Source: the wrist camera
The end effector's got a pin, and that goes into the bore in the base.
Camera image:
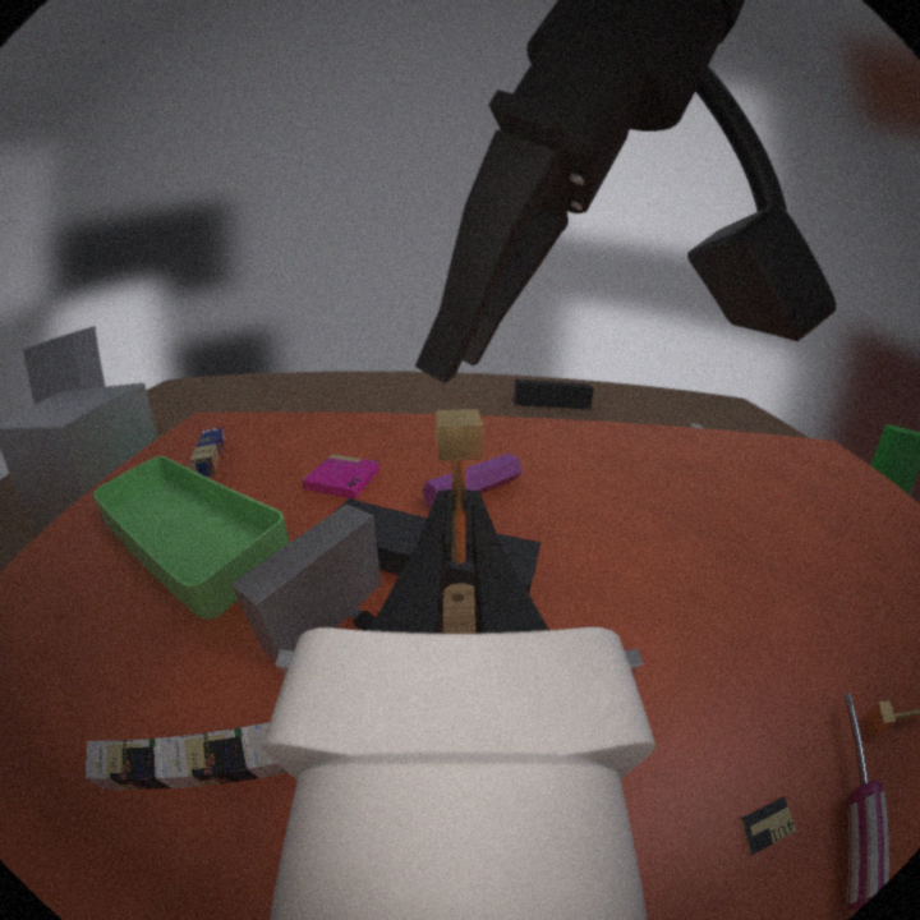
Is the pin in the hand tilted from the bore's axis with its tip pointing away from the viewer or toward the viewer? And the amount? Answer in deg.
0 deg
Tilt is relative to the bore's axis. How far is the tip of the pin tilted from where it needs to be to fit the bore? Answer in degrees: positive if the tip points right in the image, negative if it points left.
+2°
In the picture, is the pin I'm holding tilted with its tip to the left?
No
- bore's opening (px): [457, 597]
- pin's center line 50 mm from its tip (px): [458, 469]
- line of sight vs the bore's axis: 42 deg
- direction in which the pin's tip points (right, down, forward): [0.01, 0.90, 0.44]
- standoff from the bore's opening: 2.75 cm
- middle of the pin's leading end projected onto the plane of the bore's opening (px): [457, 596]
